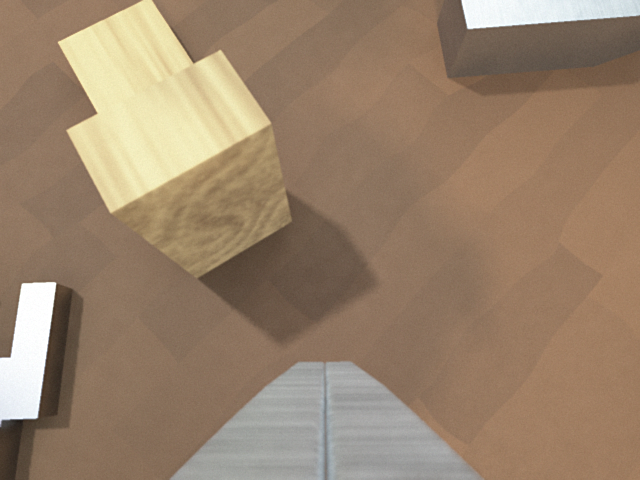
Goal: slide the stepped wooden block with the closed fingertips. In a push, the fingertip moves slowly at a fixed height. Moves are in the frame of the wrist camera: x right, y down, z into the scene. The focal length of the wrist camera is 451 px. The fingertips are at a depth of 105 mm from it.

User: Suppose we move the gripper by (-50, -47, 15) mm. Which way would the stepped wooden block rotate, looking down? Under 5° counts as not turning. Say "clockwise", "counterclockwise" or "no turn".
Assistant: clockwise
